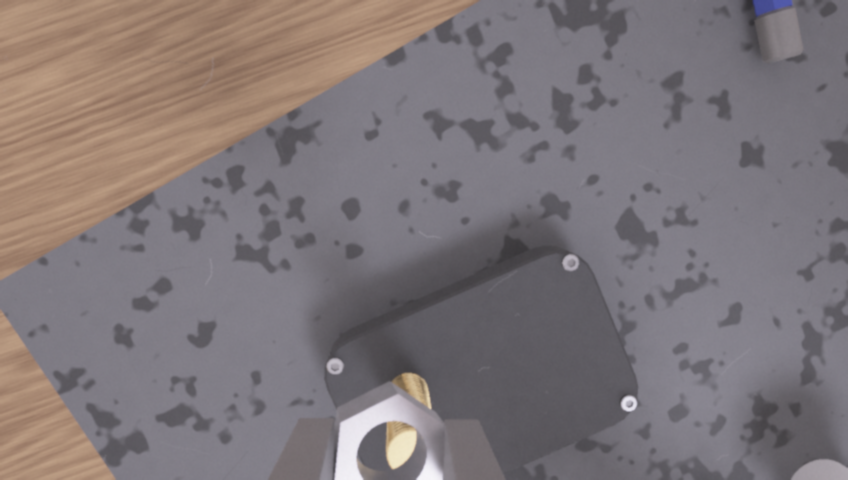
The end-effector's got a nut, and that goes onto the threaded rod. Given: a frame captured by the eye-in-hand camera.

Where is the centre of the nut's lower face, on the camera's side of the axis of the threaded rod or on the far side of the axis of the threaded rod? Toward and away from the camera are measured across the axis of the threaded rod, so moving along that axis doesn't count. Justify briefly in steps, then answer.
Leading end at (383, 438), threaded rod at (411, 454)
Gap along the axis ≈ 21.1 mm
Pushed straight on, it lands at (385, 399)
Its miss has a component of 55.6 px towards the camera
Scale that way ≈ 4.23 px/mm
Offset = 55.6 / 4.23 = 13.1 mm
Answer: Camera's side
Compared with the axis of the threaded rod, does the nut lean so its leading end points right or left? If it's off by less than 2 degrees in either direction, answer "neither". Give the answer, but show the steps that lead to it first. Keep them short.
Leading end at (383, 438)
10 mm back along its center line: (391, 456)
If it were straight, that would be at (382, 461)
The difference has a component of 8.9 px right
At about 5.65 px/mm, that's 8.9 / 5.65 = 1.6 mm
Its tail end leans asin(1.6 / 10) = 9° that way, so its leading end points left
Answer: Left
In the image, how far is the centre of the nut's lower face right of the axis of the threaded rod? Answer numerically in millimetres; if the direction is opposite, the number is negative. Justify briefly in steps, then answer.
Leading end at (383, 438), threaded rod at (411, 454)
Gap along the axis ≈ 21.1 mm
Pushed straight on, it lands at (385, 399)
Its miss has a component of 25.5 px left
Scale that way ≈ 4.4 px/mm
Offset = 25.5 / 4.4 = 5.8 mm
Answer: -5.8
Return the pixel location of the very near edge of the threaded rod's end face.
(411, 430)
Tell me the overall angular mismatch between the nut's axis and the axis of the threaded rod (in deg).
11
